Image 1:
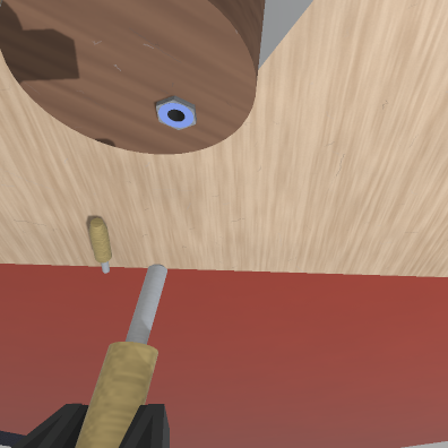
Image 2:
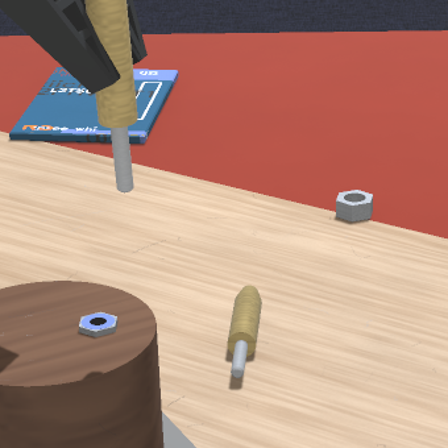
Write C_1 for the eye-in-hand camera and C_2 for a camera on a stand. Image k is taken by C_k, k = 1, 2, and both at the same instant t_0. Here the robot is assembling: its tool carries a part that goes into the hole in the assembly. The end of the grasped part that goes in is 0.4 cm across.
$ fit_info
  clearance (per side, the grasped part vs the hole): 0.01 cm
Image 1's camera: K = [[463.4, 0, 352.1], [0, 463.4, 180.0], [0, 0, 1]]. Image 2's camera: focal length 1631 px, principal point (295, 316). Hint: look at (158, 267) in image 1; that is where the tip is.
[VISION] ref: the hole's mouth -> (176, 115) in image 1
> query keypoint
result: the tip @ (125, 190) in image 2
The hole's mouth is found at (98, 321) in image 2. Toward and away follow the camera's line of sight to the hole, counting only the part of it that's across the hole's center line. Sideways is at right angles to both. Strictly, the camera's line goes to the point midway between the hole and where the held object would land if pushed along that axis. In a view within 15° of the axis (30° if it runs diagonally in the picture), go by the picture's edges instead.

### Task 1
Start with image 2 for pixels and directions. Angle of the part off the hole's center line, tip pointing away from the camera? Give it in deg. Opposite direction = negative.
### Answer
3

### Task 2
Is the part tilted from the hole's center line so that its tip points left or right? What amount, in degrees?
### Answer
Right, 2 deg

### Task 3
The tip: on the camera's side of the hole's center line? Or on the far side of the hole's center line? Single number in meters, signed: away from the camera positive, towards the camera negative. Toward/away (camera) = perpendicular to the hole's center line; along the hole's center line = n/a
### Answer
-0.0053

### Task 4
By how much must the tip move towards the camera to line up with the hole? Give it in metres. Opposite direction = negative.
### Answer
-0.0053
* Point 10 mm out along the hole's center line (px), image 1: (168, 144)
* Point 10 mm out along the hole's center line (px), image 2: (95, 285)
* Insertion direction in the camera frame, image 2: [0.01, 0.88, 0.47]
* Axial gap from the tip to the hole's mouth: 0.0371 m
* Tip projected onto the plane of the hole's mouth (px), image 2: (134, 329)
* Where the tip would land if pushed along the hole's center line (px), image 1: (186, 144)
